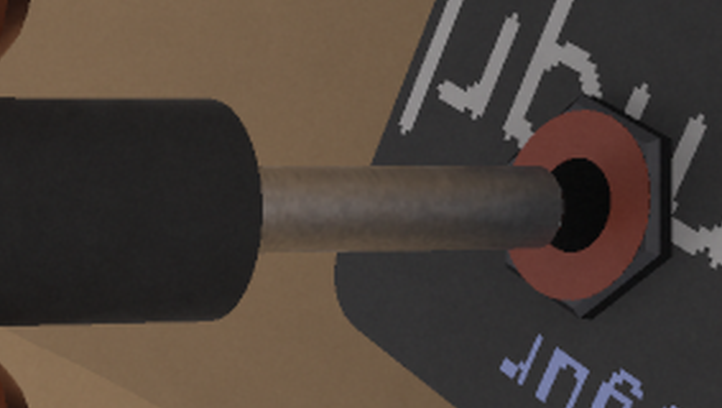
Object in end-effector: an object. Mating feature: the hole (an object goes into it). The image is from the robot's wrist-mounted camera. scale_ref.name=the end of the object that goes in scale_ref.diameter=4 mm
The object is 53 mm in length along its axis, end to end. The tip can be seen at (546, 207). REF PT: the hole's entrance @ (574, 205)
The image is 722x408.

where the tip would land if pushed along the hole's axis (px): (574, 210)
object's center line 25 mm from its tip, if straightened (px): (112, 158)
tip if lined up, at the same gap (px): (546, 202)

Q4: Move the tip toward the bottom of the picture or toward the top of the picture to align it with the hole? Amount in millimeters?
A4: 0 mm
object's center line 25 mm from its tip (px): (65, 211)
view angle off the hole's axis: 45°

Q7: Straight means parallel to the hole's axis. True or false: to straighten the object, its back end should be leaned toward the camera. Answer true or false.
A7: true

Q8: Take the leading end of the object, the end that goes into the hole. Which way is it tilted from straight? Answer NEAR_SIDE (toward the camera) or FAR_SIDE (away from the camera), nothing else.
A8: NEAR_SIDE
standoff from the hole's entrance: 2 mm
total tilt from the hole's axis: 10°
